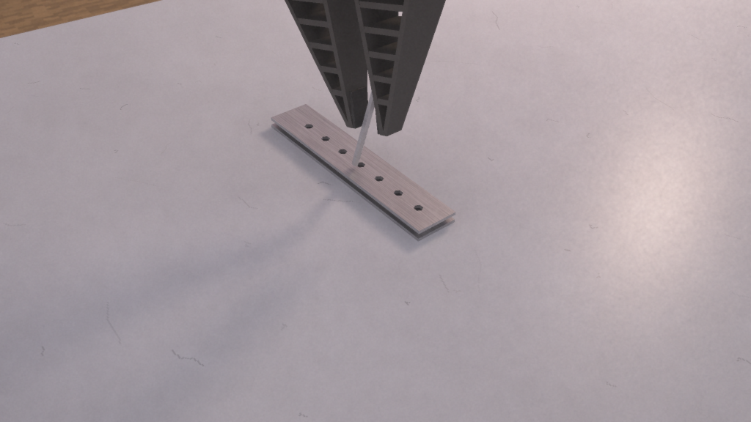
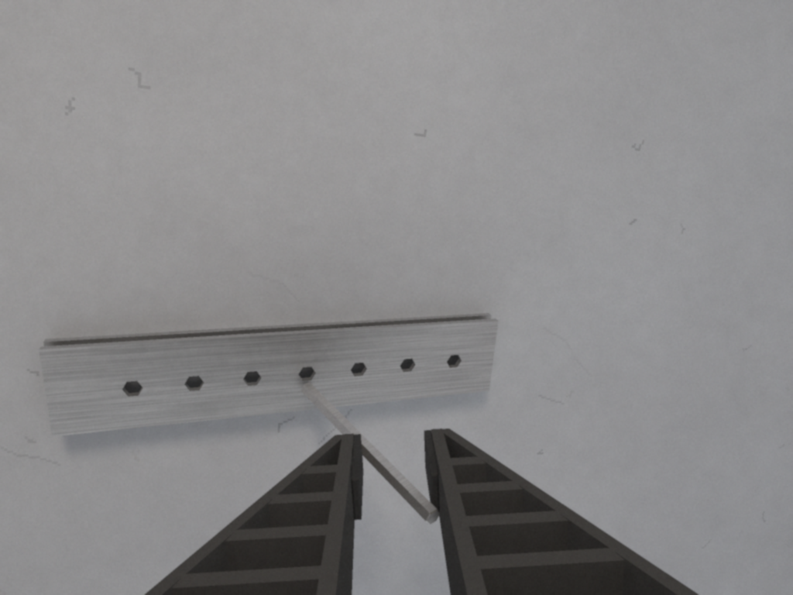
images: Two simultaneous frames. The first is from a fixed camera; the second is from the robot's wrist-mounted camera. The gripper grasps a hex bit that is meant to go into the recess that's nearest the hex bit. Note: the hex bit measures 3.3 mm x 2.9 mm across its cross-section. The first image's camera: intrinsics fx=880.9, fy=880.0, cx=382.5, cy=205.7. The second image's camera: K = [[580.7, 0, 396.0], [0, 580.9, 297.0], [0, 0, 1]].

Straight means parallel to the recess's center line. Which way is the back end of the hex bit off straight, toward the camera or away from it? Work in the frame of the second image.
Away from the camera, by 10°.

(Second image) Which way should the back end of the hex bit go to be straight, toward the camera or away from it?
Toward the camera, by 10°.

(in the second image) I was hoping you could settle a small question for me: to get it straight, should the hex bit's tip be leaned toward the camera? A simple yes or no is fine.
No

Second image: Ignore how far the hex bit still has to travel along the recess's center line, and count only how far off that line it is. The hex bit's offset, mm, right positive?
-1 mm

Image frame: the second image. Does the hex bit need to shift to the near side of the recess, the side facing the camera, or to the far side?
near

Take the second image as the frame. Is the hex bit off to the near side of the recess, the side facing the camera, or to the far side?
far

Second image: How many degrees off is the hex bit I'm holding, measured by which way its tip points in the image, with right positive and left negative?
-16°
